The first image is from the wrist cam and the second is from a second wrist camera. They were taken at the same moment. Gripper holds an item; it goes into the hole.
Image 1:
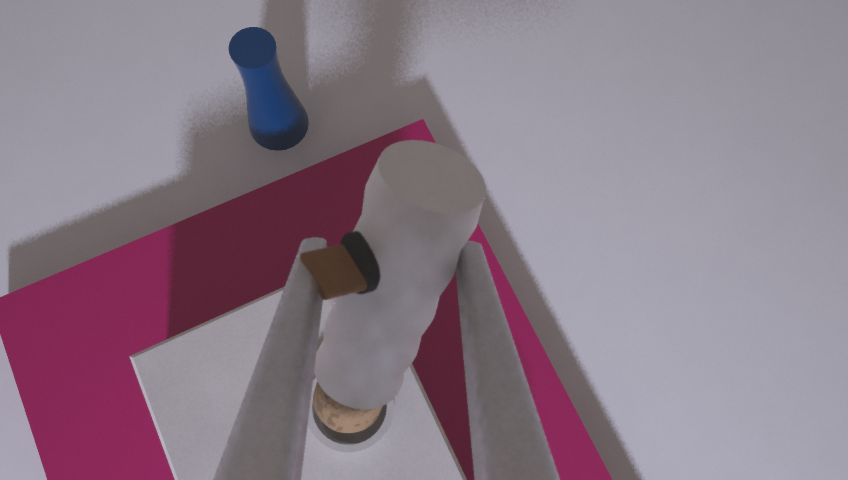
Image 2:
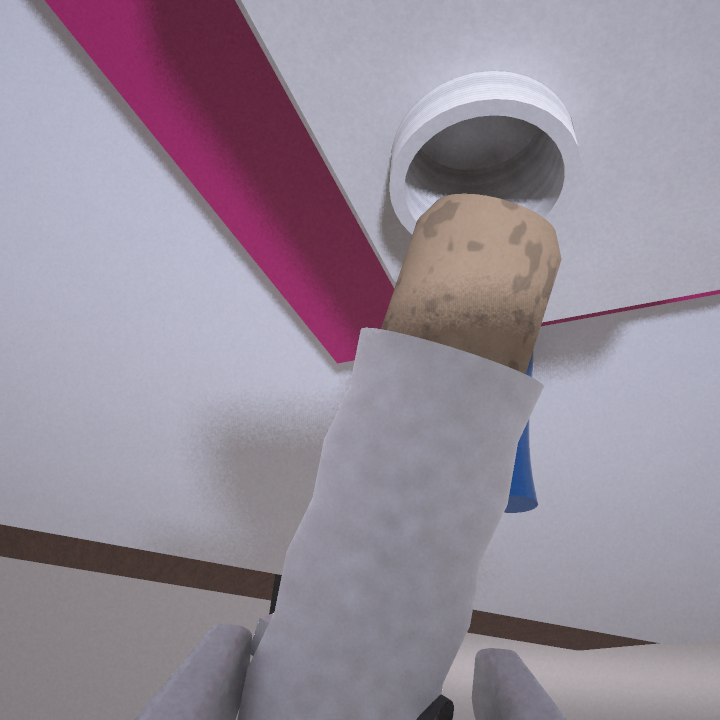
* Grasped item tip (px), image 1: (344, 407)
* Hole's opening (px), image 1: (349, 405)
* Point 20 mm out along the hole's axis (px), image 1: (345, 403)
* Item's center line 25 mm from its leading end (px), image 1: (367, 347)
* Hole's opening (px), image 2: (482, 188)
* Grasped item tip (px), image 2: (493, 223)
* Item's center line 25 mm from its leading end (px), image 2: (426, 428)
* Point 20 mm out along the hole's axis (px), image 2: (492, 313)
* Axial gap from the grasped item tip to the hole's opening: 6.8 mm
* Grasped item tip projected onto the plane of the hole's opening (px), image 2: (489, 185)
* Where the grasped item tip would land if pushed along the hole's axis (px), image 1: (346, 407)
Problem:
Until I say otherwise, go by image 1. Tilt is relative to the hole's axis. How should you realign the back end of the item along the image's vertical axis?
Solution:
Tilt it down
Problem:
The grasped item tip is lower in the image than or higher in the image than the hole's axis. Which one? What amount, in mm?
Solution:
0.5 mm lower
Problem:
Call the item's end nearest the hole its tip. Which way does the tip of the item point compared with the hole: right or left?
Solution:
Left
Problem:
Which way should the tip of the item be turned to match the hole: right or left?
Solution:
Right
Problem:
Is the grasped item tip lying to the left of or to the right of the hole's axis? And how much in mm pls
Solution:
0.8 mm left
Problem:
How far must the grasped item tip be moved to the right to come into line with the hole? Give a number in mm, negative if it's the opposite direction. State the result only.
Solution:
0.8
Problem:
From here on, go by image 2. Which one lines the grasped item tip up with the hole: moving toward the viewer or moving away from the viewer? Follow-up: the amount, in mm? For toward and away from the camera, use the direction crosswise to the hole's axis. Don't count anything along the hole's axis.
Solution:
0.2 mm away
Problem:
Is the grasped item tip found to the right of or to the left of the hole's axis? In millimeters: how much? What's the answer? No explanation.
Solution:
0.9 mm right
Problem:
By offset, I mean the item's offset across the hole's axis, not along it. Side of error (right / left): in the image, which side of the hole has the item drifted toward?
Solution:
Right
